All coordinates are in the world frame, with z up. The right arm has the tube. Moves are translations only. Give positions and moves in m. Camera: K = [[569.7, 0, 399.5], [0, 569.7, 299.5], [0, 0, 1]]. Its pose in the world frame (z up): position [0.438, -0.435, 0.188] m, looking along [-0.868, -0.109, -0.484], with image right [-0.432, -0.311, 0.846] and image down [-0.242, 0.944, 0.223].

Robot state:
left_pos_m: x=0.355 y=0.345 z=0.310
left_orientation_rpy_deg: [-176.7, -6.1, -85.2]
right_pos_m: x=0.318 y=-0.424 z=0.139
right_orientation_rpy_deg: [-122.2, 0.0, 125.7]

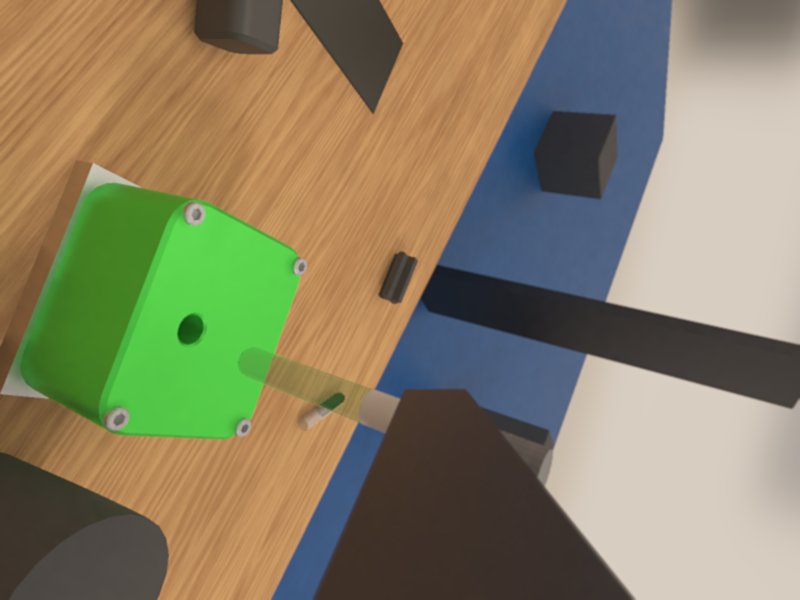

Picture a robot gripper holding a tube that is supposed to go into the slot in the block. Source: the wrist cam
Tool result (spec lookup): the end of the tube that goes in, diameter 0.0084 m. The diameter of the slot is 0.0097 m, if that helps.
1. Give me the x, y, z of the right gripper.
x=0.318 y=-0.424 z=0.139
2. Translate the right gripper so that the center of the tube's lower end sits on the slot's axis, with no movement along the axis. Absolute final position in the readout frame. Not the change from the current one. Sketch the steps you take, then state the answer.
Now at x=0.318 y=-0.424 z=0.139
Move by x=-0.006 y=-0.002 z=0.000
x: 0.318 - 0.006 = 0.312
y: -0.424 - 0.002 = -0.426
z: 0.139 + 0.000 = 0.139
=> x=0.312 y=-0.426 z=0.139
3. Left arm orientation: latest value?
[-176.7, -6.1, -85.2]
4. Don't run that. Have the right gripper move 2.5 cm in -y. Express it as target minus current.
x=0.000 y=-0.025 z=0.000
